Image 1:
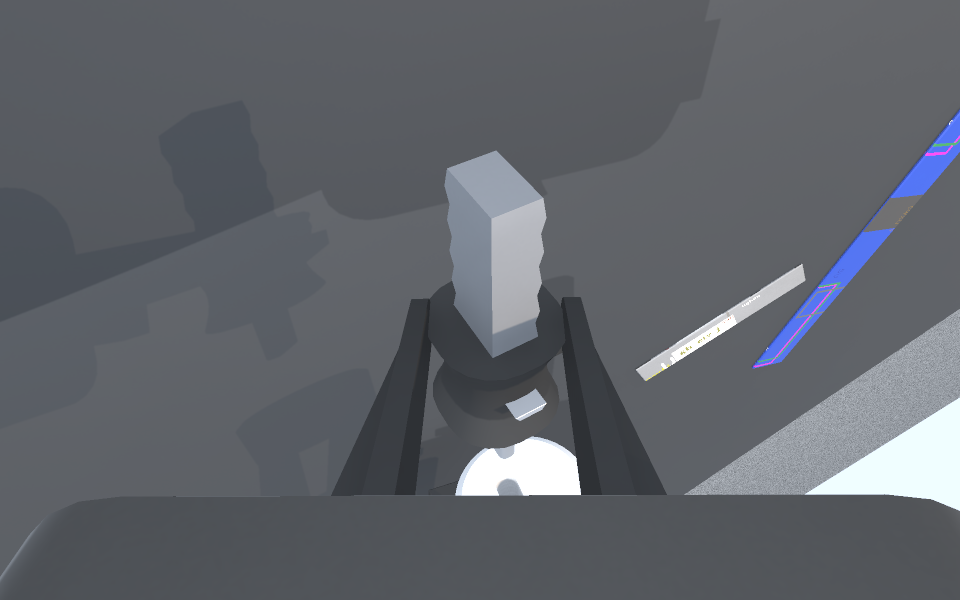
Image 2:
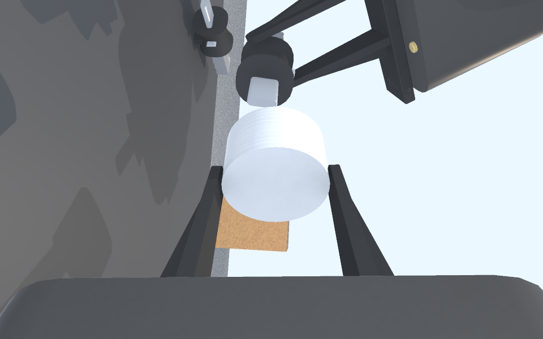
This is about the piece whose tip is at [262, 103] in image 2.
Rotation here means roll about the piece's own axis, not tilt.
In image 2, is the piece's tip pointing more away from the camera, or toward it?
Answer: toward

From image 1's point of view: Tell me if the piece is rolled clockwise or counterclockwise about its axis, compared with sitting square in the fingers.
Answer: counterclockwise

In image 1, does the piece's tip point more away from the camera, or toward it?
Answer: away
